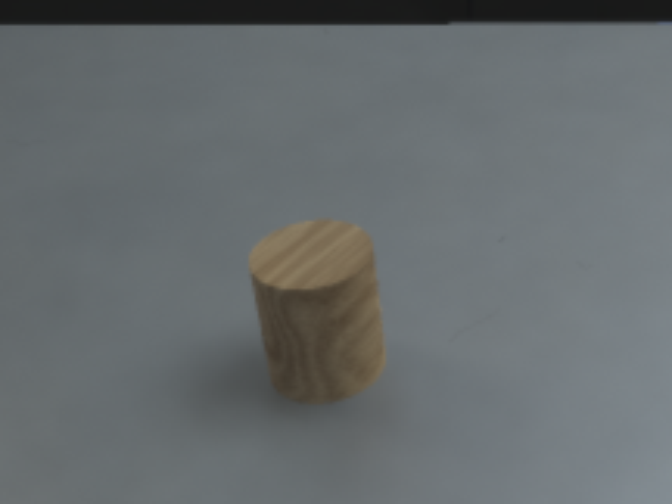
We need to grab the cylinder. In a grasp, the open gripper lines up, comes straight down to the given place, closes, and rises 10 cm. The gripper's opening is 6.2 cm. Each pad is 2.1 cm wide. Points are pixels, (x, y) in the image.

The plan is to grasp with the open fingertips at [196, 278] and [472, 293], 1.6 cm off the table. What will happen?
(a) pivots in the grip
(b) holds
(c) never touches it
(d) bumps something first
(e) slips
b
